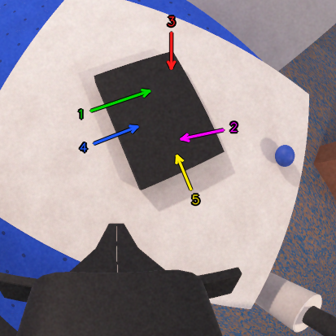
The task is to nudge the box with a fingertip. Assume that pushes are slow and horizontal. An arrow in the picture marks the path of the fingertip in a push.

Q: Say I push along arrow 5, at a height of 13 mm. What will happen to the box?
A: It slides along with almost no turn.
